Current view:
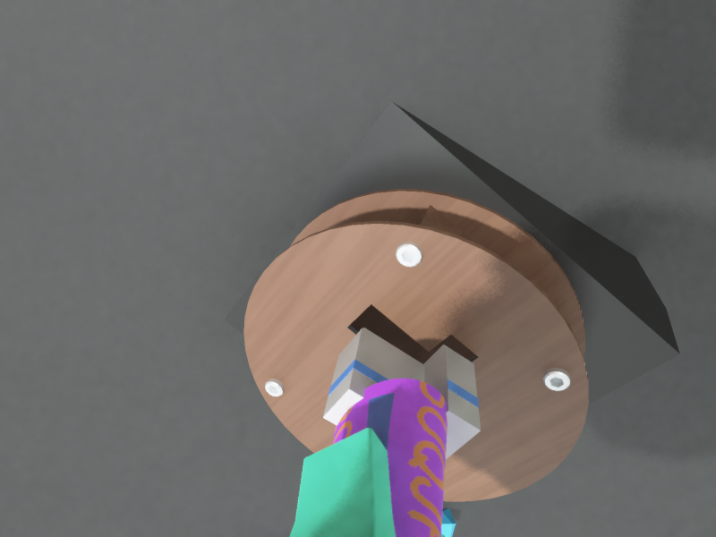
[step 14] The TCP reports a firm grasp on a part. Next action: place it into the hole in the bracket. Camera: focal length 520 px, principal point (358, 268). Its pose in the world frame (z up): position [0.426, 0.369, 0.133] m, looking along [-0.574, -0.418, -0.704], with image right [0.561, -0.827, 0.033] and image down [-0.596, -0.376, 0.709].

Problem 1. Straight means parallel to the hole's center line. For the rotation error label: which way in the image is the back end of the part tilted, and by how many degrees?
Right, 10.3°

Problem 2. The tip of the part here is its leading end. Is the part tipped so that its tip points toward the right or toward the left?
Its tip points toward the left.

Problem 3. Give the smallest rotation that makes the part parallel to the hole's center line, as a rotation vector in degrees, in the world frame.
[-8, -7, 3]

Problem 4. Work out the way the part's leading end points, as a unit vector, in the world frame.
[-0.14, -0.29, -0.95]

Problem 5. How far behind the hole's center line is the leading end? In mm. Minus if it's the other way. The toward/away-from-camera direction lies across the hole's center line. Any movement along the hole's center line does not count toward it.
2.7

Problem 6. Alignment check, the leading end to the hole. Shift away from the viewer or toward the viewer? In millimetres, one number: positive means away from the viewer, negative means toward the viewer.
-2.7

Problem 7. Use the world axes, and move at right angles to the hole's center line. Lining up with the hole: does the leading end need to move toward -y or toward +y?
+y

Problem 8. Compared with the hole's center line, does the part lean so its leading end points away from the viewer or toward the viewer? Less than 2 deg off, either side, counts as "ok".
Away

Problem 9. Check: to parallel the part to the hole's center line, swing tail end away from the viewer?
Yes

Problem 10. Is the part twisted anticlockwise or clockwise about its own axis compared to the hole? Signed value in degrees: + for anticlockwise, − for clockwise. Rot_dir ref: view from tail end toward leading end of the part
3.0

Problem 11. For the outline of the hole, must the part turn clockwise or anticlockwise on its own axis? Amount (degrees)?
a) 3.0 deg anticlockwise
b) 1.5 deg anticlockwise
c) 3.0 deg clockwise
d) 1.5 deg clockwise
c

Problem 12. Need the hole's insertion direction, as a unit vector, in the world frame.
[0.00, -0.42, -0.91]

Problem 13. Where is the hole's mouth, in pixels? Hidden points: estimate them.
(400, 350)

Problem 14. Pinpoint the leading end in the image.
(395, 366)

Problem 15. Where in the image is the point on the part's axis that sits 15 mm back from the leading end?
(392, 402)

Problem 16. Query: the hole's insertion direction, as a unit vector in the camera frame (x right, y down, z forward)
[0.32, -0.49, 0.81]

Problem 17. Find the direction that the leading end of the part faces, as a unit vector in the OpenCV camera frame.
[0.13, -0.48, 0.87]

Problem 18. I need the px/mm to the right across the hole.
3.4

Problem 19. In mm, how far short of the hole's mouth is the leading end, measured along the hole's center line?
4.3 mm

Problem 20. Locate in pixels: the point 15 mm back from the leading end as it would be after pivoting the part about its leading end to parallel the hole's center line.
(381, 402)

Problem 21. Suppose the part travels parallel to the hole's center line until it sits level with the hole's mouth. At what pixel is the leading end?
(399, 357)

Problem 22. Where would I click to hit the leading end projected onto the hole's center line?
(396, 359)

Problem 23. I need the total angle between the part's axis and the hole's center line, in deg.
11.2
